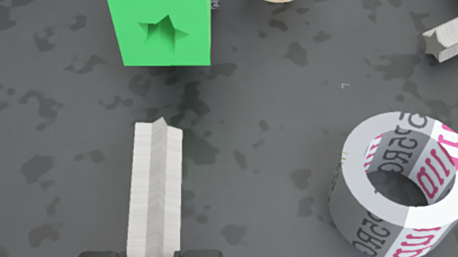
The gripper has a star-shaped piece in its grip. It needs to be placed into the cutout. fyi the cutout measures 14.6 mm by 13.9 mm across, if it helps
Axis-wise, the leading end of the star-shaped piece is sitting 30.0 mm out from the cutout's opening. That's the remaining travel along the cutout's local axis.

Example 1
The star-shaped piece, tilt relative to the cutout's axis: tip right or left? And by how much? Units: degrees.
left, 0.9°
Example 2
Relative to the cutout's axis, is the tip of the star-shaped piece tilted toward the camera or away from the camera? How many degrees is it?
toward, 0.9°
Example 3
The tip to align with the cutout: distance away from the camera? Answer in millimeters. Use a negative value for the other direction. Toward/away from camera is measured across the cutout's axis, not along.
-3
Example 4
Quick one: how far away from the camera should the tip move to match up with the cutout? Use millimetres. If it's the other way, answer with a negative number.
-3
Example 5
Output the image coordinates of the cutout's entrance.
(162,34)
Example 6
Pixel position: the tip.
(157,129)
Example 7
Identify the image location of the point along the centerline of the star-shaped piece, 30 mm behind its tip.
(152,239)
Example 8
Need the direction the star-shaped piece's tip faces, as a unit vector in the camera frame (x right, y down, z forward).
[-0.03, -0.88, 0.47]
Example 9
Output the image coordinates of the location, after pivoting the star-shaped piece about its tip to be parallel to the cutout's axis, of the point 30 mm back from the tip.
(150,238)
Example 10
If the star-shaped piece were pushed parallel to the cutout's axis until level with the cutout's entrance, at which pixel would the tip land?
(163,42)
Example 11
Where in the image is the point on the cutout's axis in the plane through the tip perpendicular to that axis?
(156,123)
